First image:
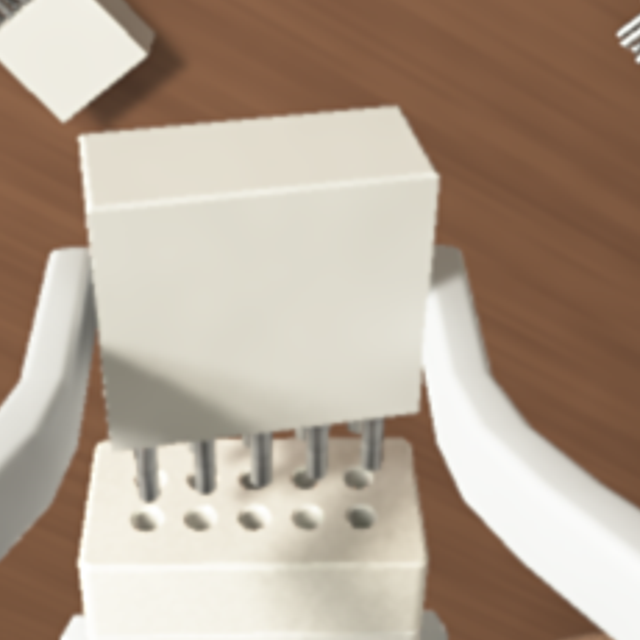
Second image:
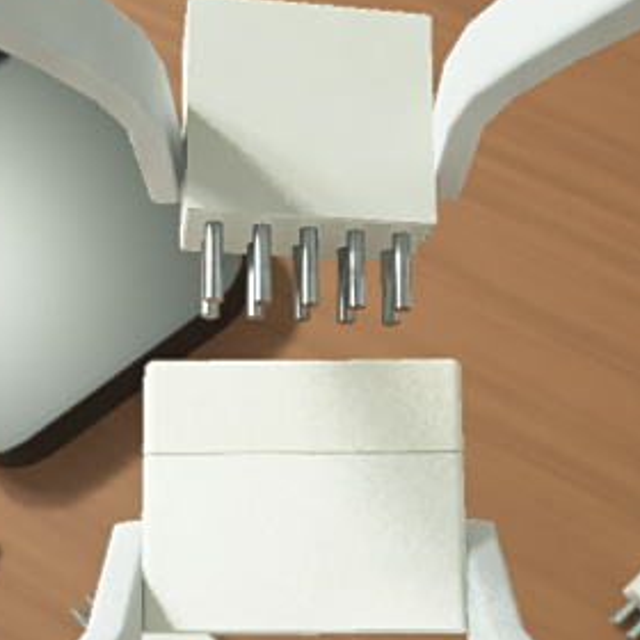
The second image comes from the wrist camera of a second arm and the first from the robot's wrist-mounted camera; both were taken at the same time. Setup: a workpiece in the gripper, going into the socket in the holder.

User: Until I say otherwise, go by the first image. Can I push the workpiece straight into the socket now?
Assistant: No. Turn the workpiece 10 degrees clockwise, as seen from its back end. Shift the workpiece 2 mm further from the camera. Then push it straight in.
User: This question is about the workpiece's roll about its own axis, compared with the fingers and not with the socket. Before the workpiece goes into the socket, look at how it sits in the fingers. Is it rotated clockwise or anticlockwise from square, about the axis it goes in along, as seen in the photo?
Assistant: It's rotated anticlockwise from square.
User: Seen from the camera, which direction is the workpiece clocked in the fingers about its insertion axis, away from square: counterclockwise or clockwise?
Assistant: counterclockwise
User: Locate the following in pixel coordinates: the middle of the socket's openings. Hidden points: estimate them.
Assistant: [253, 497]
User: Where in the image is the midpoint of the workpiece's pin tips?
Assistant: [256, 459]
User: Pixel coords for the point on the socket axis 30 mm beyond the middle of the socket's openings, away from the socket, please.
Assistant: [251, 243]
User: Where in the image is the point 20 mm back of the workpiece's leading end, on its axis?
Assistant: [255, 285]
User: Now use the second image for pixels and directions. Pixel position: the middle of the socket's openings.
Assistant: [302, 380]
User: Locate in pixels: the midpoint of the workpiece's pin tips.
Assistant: [305, 312]
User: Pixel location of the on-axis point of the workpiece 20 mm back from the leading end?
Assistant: [304, 139]
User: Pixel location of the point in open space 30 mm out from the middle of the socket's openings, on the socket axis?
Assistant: [300, 123]
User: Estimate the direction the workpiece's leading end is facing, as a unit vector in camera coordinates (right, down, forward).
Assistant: [0.01, 0.99, -0.15]
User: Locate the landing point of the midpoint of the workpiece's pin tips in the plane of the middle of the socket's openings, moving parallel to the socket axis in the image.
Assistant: [305, 376]
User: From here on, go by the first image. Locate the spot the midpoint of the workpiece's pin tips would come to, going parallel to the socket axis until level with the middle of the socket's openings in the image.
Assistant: [257, 513]
